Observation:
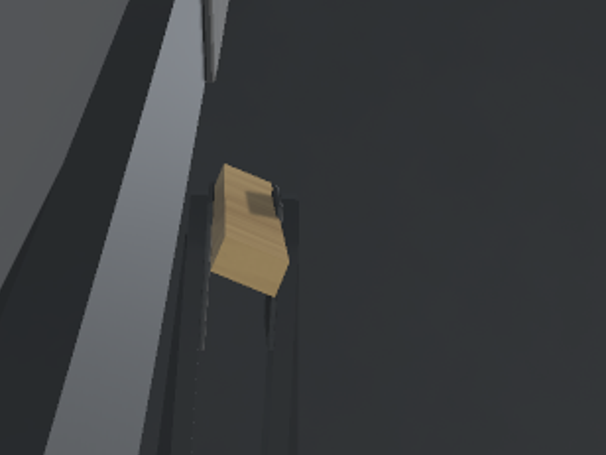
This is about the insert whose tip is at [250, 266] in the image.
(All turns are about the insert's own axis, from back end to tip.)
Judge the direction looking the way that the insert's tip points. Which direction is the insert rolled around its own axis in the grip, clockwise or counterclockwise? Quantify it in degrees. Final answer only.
Counterclockwise, 20°
